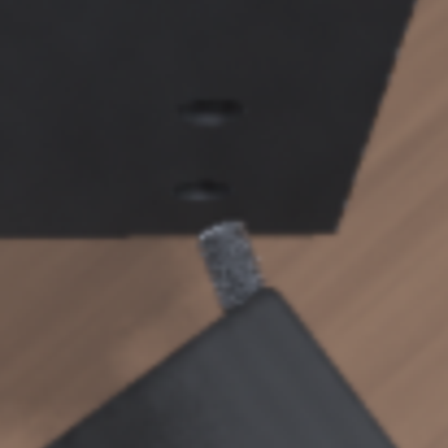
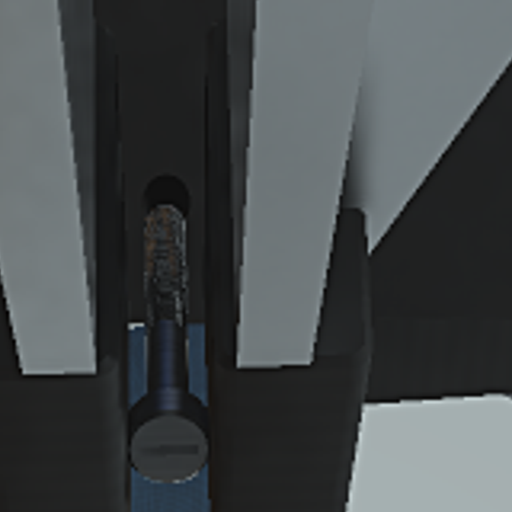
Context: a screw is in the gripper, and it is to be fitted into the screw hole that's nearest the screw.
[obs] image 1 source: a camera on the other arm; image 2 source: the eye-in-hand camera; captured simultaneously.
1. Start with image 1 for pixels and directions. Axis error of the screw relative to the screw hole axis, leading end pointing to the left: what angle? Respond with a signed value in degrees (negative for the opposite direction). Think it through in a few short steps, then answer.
Leading end at (219, 232)
10 mm back along its center line: (282, 400)
If it were straight, that would be at (222, 411)
The difference has a component of 60.9 px to the right
At about 18.14 px/mm, that's 60.9 / 18.14 = 3.4 mm
Its tail end leans asin(3.4 / 10) = 20° that way, so its leading end points to the left
=> 20
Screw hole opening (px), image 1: (202, 191)
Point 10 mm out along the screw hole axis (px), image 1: (204, 370)
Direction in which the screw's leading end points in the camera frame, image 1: [-0.35, -0.94, 0.04]
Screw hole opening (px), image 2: (166, 202)
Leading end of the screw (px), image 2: (165, 224)
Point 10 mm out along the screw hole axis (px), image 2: (166, 233)
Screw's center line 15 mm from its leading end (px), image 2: (167, 353)
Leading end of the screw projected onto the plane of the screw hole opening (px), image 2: (164, 217)
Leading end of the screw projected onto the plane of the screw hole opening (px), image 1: (219, 191)
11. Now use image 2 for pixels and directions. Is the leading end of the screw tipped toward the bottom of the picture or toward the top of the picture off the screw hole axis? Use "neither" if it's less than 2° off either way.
Up
